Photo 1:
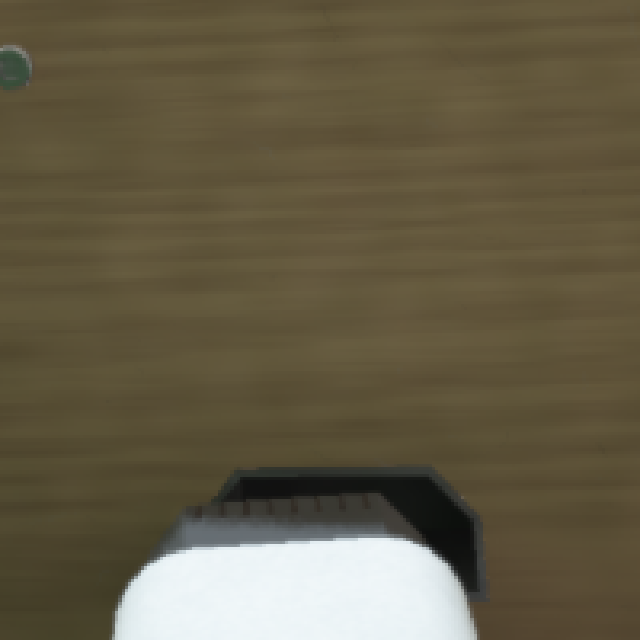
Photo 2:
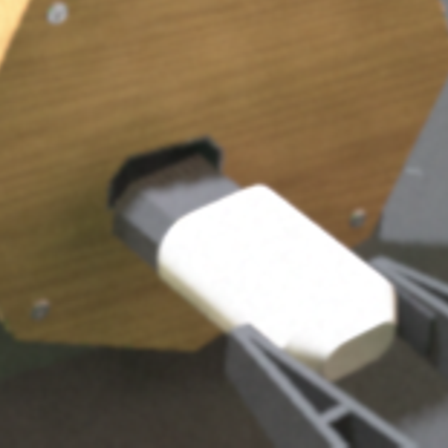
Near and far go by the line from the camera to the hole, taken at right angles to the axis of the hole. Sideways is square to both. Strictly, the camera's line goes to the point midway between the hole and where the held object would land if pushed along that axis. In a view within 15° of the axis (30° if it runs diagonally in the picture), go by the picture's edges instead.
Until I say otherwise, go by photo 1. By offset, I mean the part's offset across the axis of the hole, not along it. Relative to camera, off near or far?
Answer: Far

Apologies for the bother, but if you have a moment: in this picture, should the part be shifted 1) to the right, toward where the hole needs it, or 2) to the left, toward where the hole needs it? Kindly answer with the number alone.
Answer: 1

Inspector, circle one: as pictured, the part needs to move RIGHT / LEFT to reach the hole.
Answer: Right

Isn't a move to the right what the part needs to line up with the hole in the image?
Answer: Yes

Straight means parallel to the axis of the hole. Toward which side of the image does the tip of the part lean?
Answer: Left

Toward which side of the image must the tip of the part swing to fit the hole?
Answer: Right

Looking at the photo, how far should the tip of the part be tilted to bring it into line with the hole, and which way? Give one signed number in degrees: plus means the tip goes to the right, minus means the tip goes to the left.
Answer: 11°
